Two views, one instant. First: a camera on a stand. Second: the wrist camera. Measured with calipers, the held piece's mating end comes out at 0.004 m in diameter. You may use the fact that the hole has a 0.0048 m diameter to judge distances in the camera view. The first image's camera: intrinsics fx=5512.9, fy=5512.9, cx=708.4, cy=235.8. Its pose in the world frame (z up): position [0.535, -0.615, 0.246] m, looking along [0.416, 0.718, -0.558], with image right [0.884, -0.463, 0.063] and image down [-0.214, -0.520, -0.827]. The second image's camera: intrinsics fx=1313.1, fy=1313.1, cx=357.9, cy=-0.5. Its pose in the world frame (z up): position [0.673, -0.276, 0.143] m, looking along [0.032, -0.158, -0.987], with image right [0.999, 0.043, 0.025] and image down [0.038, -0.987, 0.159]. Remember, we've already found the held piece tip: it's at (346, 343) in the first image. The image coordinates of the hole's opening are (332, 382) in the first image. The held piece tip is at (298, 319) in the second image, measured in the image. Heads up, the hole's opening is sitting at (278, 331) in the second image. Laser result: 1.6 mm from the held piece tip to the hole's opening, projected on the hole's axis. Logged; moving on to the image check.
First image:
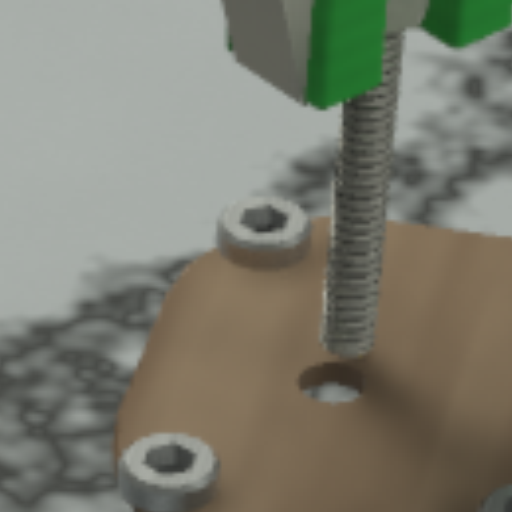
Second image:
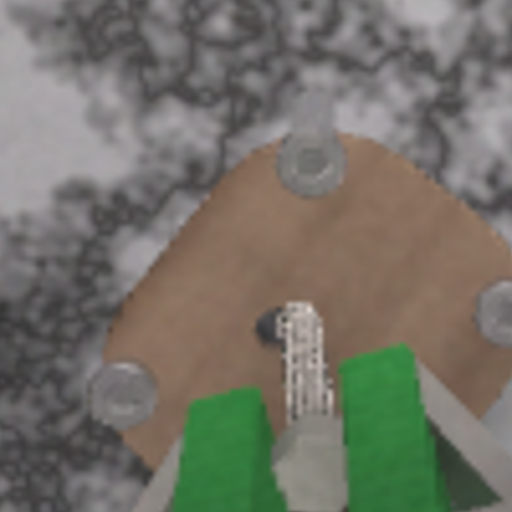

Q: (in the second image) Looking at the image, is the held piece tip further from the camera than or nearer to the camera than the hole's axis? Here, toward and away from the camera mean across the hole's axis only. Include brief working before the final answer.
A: The second image: tip at (298, 319), hole at (278, 331)
The first image: tip at (346, 343), hole at (332, 382)
Let g be the gap along the axis, d the offset away from the second image's camera, and s the offset to the right in the second image
s ≈ 1.9 mm
In the second image it looks -1.3 mm out along the axis: 0.4 g + 0.92 d - 0.02 s = -1.3
In the first image it looks 2.8 mm out along the axis: 0.81 g - 0.53 d + 0.23 s = 2.8
Solving: g = 1.6 mm, d = -2.1 mm
Final answer: nearer
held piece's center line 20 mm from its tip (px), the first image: (370, 98)
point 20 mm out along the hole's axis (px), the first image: (339, 144)
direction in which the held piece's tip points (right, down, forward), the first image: [-0.11, 0.85, 0.52]
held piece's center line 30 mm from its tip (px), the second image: (318, 471)
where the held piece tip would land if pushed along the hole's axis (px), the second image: (299, 312)
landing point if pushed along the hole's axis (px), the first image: (346, 361)
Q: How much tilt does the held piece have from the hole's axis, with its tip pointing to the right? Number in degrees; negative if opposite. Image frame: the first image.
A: -3
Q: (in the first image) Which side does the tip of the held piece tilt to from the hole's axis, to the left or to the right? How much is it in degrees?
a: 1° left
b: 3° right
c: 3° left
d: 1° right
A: c
